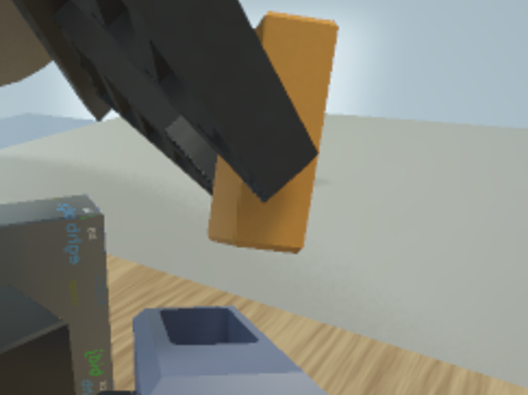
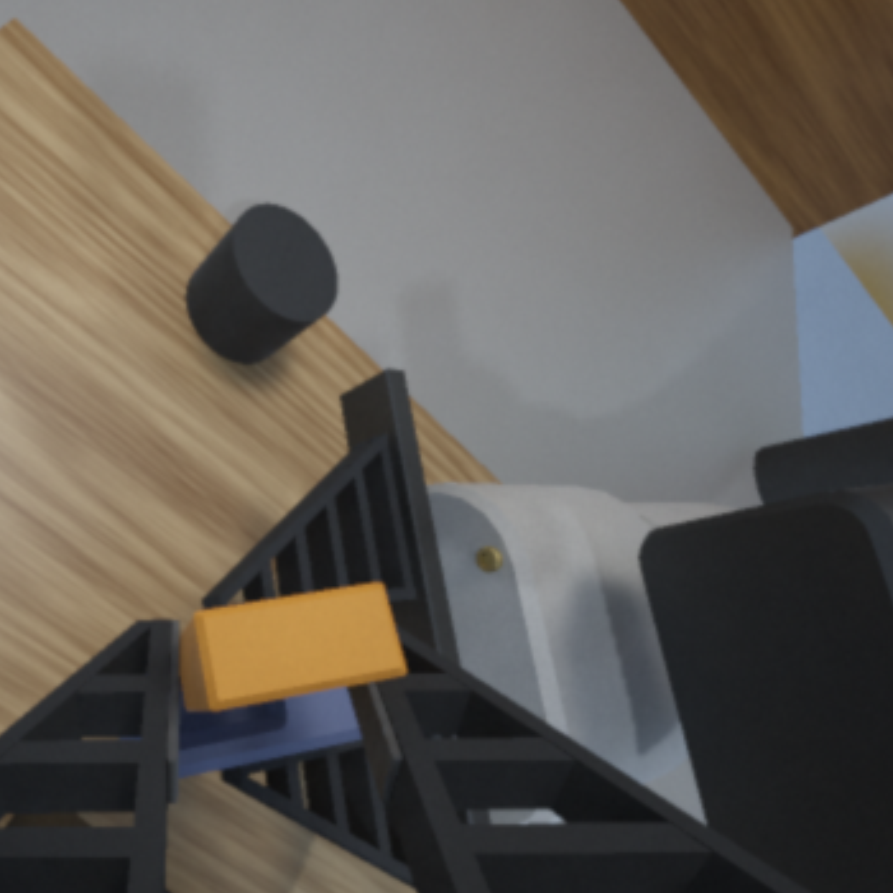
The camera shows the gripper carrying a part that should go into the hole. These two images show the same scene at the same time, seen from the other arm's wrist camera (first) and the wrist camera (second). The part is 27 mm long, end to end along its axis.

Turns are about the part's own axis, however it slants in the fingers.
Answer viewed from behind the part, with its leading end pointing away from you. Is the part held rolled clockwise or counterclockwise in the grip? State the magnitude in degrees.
10° counterclockwise

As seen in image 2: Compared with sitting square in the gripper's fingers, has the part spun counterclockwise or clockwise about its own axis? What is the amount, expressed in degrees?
10° counterclockwise

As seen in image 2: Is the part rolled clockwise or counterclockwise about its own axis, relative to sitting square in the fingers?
counterclockwise

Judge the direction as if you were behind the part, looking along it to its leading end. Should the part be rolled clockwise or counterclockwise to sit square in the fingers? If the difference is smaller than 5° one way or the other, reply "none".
clockwise
